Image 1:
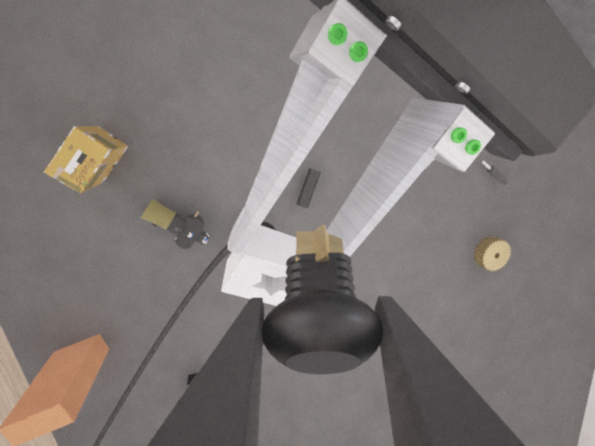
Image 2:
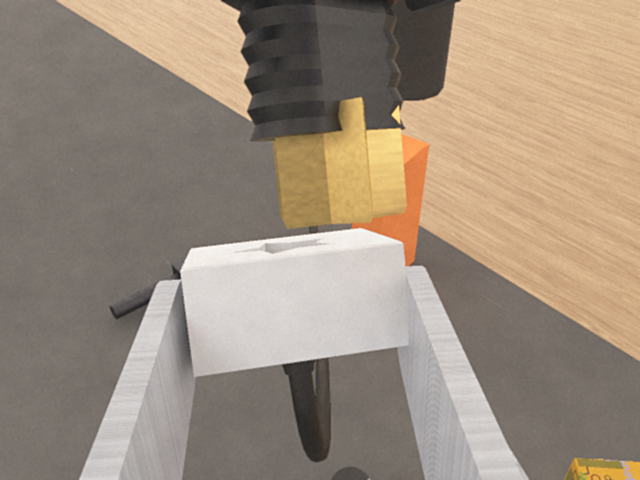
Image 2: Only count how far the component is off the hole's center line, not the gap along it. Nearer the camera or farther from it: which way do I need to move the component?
Farther from it.

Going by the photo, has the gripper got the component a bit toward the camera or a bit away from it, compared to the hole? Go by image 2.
A bit toward the camera, 41 mm.

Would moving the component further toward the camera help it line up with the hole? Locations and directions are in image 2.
No

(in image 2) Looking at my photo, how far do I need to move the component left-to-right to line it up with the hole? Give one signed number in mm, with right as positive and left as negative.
-8 mm
